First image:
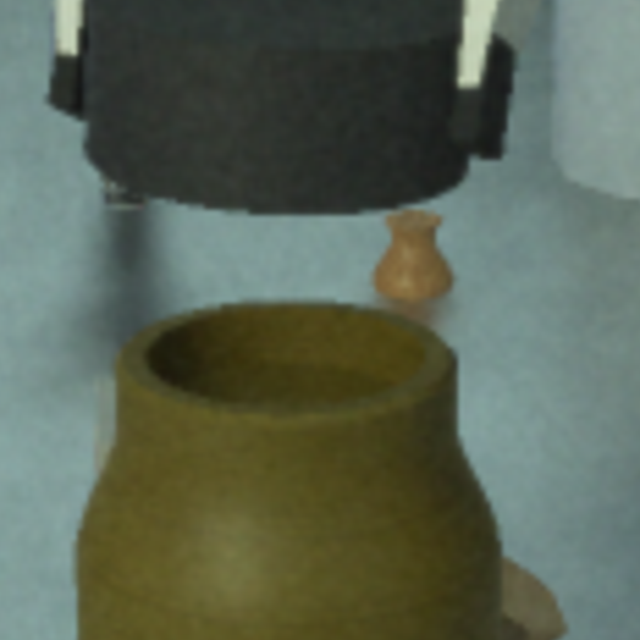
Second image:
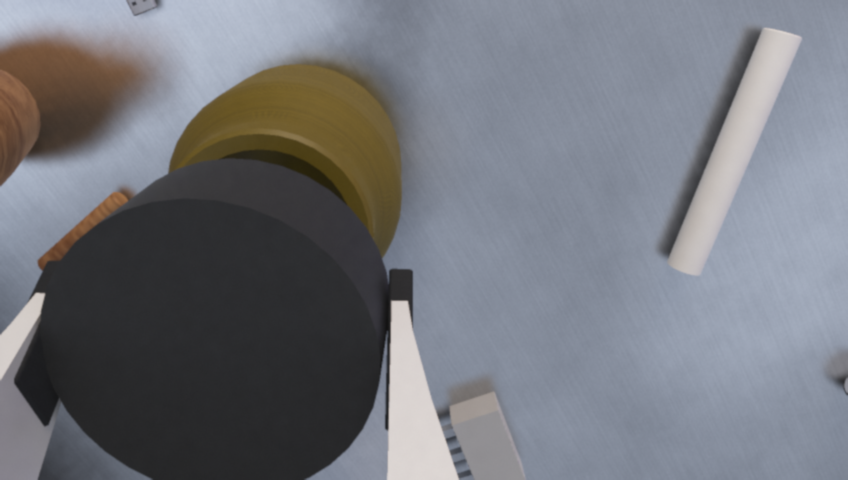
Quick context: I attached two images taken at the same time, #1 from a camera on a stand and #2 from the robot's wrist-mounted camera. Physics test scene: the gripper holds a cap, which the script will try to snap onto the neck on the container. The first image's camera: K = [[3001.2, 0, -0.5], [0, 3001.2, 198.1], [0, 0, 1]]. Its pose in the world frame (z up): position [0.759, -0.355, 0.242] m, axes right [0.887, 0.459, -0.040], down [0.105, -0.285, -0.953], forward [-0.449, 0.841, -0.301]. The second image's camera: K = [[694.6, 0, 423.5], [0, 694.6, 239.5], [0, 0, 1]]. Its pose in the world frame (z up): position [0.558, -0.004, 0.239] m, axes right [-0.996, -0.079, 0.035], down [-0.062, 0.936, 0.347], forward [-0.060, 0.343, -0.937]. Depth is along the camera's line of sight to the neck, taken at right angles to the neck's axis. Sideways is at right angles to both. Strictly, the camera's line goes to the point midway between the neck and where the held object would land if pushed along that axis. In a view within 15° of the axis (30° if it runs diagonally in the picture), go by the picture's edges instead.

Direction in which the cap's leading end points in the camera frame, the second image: [0.02, -0.37, 0.93]
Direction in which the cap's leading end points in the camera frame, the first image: [-0.02, 0.95, 0.30]
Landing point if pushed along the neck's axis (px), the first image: (278, 349)
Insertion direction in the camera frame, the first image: [0.04, 0.95, 0.30]
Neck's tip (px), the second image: (266, 236)
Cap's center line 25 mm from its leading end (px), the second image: (211, 359)
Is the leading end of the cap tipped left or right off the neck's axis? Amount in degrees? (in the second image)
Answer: Right, 2.3°
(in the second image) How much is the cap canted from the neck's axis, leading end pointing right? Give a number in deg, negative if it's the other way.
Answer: 2.3
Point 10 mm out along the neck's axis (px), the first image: (284, 294)
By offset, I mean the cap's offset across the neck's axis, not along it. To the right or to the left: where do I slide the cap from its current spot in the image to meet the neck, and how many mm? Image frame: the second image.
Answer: To the left, 2.5 mm
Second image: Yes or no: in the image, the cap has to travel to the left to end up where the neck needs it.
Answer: Yes
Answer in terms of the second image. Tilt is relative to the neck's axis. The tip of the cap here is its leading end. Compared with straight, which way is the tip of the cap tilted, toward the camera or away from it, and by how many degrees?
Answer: Toward the camera, 2.6°
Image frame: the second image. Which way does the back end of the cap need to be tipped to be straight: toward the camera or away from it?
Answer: The back end needs to be tipped toward the camera.
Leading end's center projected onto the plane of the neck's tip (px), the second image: (273, 243)
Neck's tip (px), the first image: (284, 354)
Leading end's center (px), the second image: (248, 296)
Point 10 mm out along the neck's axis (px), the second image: (258, 250)
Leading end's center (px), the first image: (275, 157)
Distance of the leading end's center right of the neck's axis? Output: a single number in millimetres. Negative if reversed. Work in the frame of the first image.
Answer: -1.1
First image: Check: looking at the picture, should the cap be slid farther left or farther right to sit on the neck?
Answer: Farther right
